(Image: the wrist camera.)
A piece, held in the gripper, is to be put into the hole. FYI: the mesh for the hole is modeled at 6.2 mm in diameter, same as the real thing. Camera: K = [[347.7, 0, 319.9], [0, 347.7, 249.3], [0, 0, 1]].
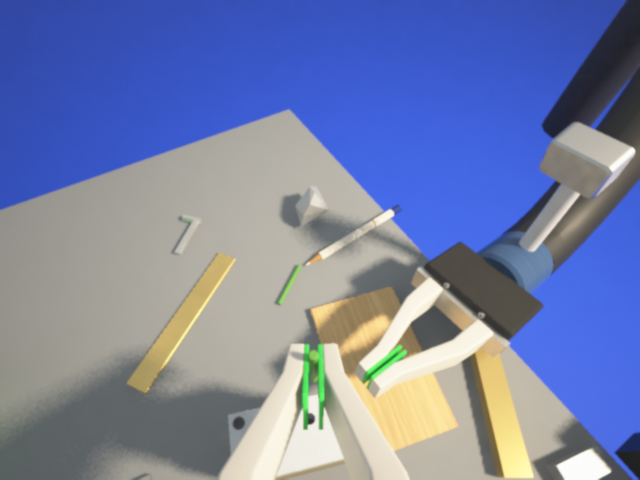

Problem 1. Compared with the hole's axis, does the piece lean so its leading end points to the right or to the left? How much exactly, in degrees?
right, 1 degree

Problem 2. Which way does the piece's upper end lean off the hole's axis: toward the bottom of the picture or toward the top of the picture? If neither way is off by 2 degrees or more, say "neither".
neither

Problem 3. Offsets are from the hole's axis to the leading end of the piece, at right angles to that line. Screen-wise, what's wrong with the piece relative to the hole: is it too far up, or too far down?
It's too far up on the screen.

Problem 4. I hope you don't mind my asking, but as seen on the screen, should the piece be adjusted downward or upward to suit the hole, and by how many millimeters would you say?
Downward, 20.3 mm

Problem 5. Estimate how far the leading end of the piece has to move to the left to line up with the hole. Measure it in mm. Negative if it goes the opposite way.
1.7

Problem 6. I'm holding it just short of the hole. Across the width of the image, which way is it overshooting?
To the right.
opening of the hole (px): (309, 418)
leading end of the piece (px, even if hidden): (313, 378)
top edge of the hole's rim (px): (310, 412)
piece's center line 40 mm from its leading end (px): (313, 359)
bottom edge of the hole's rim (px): (309, 425)

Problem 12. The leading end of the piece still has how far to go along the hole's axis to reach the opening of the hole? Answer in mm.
Unclear from nearly end-on: probably 0 to 11 mm. A look from the side would help.
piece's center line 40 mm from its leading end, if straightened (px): (315, 358)
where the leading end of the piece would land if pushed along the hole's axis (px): (313, 380)
